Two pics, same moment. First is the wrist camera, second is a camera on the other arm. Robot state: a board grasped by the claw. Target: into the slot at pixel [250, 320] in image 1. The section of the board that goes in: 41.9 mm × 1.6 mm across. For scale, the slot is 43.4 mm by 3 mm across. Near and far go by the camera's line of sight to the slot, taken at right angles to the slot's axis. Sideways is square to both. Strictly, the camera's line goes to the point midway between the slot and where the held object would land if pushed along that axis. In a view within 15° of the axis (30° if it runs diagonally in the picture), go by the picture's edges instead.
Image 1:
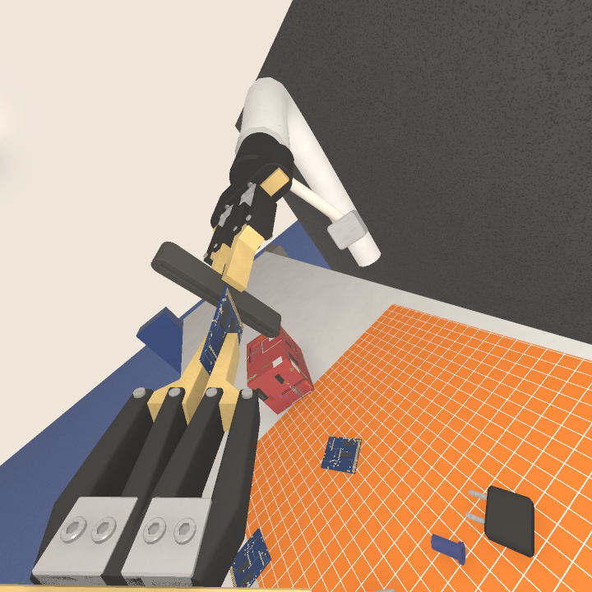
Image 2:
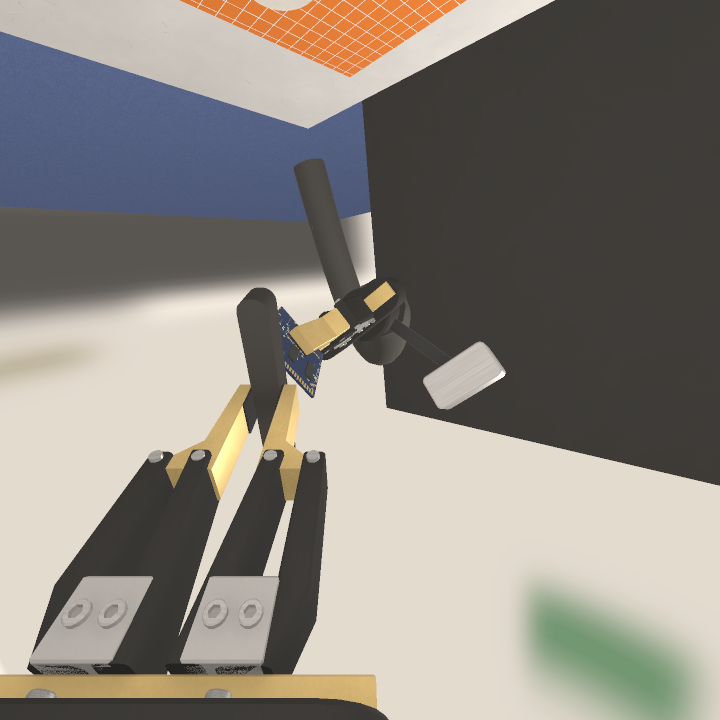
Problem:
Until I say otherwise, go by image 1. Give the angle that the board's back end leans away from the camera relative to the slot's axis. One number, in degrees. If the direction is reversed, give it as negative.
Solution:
-1
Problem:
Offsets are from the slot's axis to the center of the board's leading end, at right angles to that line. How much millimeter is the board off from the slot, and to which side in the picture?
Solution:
12.3 mm to the left
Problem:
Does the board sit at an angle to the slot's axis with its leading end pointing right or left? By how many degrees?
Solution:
right, 2 degrees
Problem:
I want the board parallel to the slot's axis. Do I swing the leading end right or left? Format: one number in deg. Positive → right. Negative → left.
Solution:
-2
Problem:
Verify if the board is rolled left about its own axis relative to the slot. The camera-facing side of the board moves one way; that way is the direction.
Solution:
no
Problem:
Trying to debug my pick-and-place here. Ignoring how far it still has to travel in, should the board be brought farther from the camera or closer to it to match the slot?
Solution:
Farther
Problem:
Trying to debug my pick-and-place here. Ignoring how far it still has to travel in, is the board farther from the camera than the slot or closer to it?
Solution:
Closer
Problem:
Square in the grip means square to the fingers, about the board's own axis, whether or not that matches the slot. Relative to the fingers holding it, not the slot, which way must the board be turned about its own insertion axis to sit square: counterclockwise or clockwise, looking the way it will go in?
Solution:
Clockwise
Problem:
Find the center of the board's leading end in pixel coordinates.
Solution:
(234, 307)
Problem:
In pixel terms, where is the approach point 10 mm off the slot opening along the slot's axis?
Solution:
(248, 331)
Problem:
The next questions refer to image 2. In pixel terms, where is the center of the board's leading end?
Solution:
(287, 370)
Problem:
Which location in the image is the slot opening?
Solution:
(271, 342)
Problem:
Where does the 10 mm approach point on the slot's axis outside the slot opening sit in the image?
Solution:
(275, 333)
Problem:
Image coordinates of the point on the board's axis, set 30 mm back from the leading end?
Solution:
(296, 345)
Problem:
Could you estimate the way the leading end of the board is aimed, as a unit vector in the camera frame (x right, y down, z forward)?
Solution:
[0.00, 0.47, -0.88]
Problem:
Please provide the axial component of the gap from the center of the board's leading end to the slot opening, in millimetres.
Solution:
2.8 mm
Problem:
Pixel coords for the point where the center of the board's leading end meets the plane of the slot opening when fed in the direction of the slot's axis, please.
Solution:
(286, 373)
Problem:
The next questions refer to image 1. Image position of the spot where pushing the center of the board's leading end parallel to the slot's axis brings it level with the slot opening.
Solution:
(235, 304)
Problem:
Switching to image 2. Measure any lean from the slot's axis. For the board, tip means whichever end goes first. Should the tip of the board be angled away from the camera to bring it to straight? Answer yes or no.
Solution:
yes
